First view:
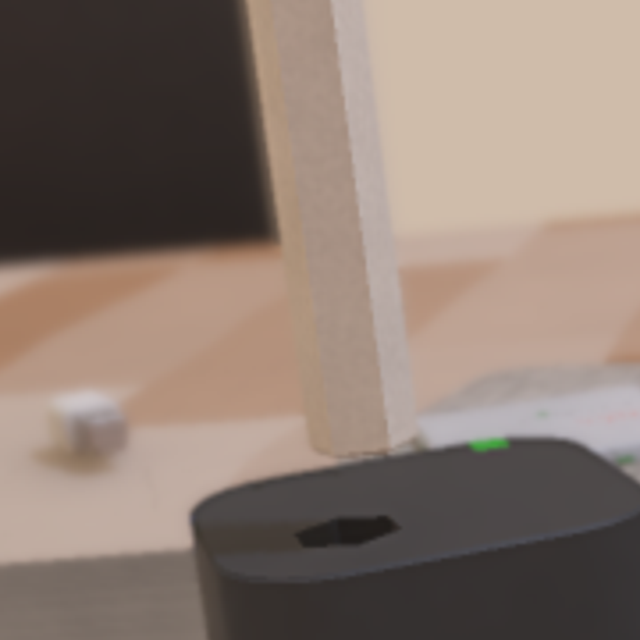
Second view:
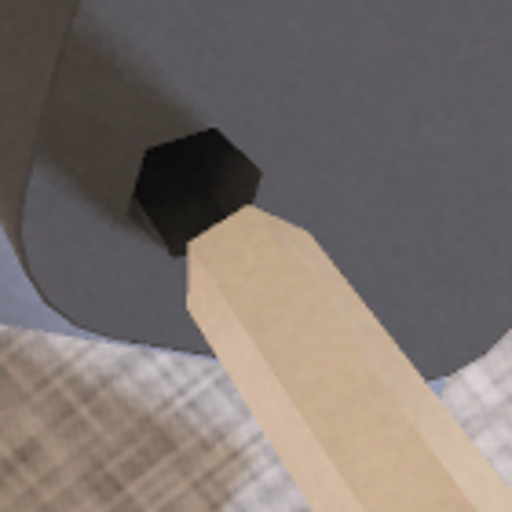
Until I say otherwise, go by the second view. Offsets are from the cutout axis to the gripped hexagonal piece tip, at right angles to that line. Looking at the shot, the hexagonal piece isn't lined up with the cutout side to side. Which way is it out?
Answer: Right
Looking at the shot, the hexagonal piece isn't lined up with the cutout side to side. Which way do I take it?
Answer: Left
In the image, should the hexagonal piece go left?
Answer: Yes
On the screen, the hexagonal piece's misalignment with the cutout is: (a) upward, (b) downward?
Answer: (b) downward
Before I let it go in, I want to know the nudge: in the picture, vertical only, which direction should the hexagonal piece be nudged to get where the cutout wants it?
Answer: Up
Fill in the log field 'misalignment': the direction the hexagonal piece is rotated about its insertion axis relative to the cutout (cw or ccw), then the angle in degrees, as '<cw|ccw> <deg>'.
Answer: ccw 16
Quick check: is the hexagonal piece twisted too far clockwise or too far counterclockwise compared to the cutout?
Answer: counterclockwise
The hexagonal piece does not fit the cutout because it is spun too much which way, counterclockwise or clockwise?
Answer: counterclockwise
